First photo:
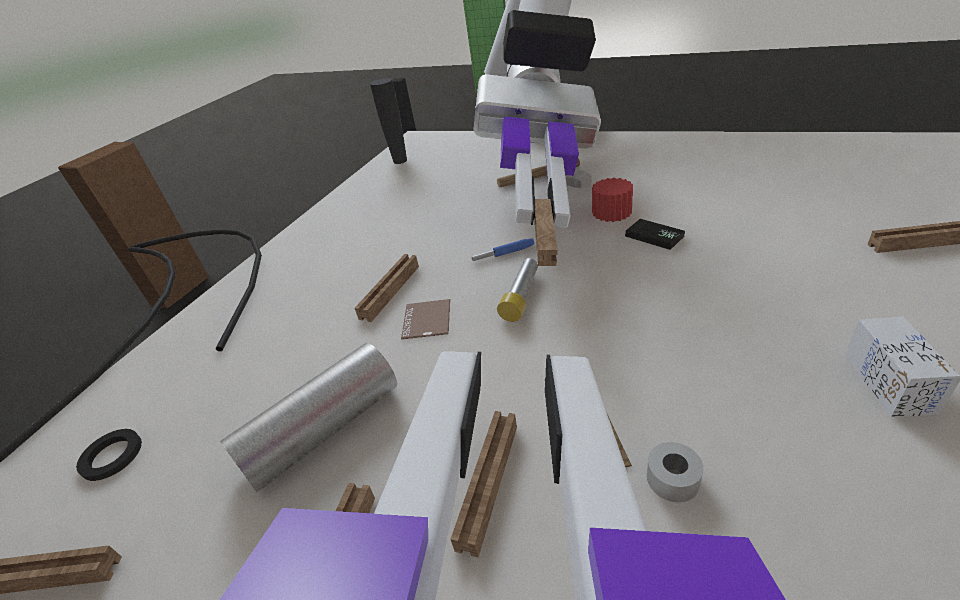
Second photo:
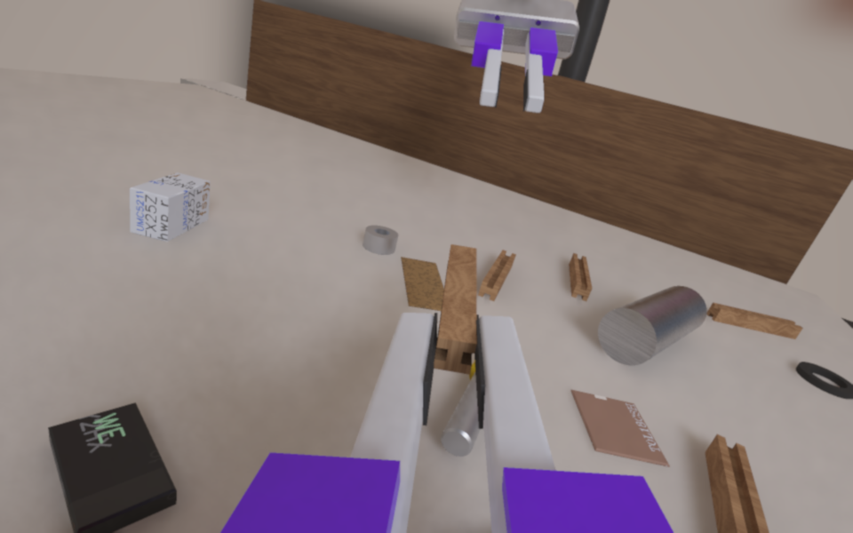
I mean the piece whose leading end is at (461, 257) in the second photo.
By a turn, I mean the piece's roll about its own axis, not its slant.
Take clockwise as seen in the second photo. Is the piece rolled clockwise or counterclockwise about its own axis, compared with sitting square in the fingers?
clockwise
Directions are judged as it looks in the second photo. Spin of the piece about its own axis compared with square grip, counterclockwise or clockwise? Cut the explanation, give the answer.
clockwise
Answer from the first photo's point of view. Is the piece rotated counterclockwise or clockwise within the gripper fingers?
counterclockwise
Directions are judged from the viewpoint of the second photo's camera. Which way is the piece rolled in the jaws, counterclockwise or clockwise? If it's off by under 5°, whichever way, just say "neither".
clockwise
